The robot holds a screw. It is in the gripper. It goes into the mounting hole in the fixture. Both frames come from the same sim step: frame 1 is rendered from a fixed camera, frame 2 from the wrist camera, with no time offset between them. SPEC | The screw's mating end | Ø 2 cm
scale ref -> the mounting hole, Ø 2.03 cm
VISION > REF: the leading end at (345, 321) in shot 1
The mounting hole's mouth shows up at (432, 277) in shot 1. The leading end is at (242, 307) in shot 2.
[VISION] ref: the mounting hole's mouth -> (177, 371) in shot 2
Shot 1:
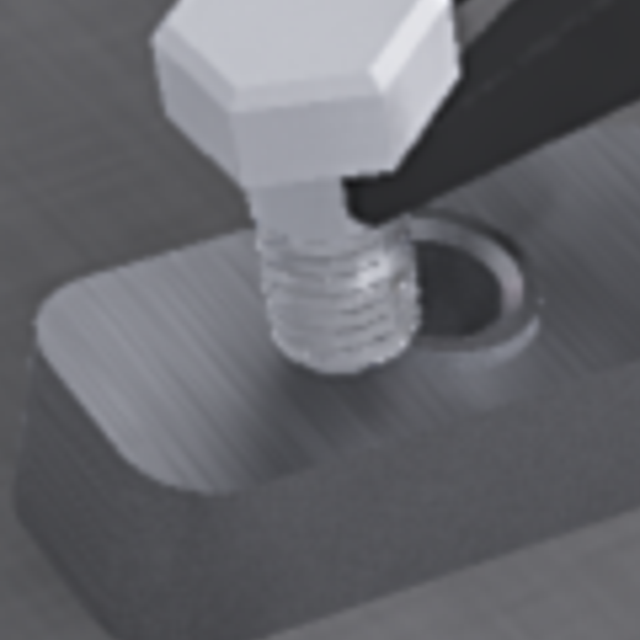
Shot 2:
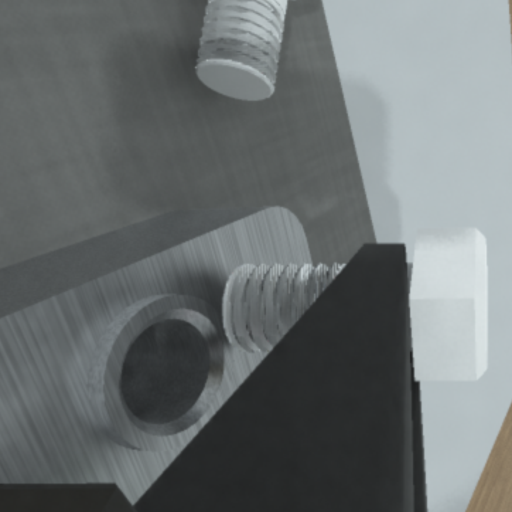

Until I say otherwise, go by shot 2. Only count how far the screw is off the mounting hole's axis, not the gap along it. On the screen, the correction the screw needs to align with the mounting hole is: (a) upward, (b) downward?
(b) downward
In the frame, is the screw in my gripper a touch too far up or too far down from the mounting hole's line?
up
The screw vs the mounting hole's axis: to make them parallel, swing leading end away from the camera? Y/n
yes
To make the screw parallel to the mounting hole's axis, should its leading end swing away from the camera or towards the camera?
away
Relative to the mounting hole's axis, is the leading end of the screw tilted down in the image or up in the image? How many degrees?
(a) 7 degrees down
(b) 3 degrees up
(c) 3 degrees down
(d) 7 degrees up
c
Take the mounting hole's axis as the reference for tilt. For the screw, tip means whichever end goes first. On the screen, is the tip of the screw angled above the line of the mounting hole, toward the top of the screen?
No
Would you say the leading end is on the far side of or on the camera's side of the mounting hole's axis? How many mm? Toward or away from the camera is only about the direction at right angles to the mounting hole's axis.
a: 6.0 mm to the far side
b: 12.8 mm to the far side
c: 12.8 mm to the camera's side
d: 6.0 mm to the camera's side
b
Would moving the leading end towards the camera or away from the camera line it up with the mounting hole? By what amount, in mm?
towards, 12.8 mm
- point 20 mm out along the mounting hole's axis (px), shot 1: (460, 161)
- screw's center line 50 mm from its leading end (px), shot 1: (301, 29)
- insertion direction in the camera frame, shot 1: [-0.08, 0.73, 0.68]
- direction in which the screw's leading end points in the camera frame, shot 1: [0.19, 0.69, 0.70]
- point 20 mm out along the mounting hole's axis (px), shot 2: (264, 376)
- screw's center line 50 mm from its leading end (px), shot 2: (469, 306)
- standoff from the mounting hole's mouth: 2.6 mm
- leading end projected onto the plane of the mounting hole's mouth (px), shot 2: (233, 307)
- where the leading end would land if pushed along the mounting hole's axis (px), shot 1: (342, 336)
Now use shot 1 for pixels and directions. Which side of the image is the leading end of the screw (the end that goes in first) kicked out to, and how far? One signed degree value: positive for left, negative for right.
-15°
